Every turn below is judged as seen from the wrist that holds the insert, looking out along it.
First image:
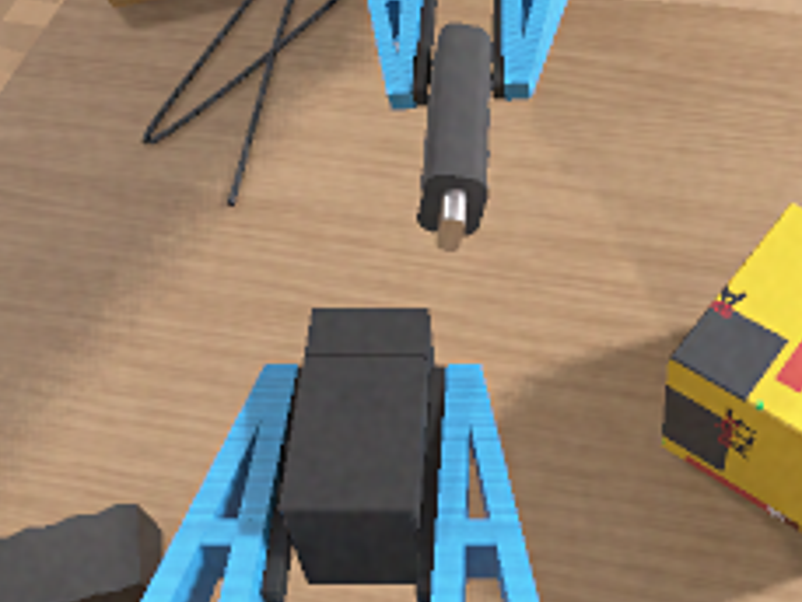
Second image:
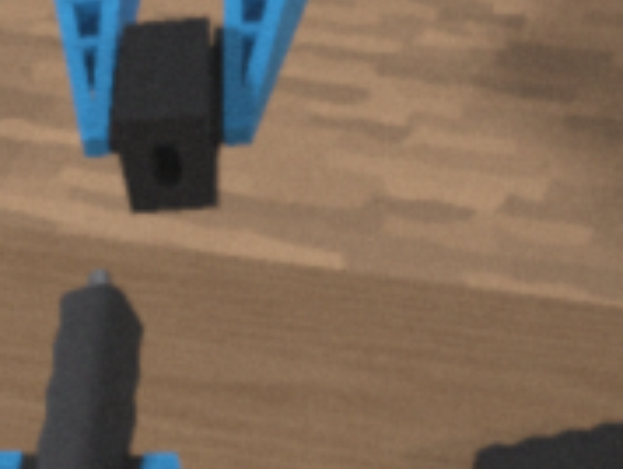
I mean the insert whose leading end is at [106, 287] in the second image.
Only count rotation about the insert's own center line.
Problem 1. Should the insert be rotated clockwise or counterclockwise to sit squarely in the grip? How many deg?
Clockwise, 19°
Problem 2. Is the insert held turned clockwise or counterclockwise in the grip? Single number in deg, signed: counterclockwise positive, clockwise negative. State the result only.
19
